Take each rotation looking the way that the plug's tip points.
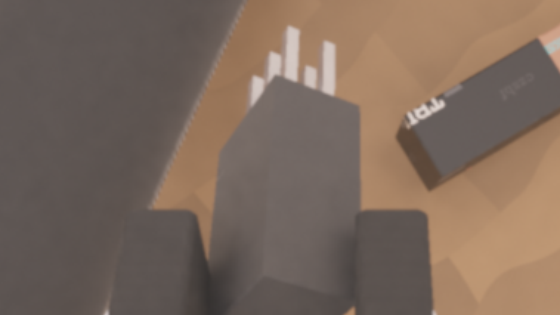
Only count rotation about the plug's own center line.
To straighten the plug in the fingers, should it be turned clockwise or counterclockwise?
Counterclockwise
